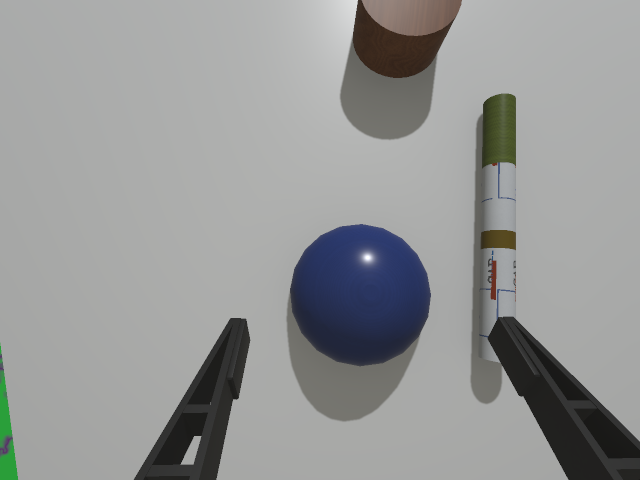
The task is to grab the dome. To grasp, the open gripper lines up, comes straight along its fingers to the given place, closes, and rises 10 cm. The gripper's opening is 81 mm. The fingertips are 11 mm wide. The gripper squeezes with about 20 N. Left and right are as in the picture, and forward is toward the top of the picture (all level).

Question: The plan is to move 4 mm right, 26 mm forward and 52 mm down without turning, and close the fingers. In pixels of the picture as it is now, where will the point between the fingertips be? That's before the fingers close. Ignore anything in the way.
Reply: [359, 264]

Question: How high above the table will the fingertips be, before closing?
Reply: 8 mm

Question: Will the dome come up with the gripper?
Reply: Yes

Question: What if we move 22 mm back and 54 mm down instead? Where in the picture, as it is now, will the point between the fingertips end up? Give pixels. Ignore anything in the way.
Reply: [352, 362]

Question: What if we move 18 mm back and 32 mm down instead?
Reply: [358, 364]

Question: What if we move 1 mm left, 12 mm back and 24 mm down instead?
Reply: [359, 352]

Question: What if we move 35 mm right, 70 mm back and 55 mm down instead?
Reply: [427, 468]

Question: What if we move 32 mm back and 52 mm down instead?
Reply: [353, 384]
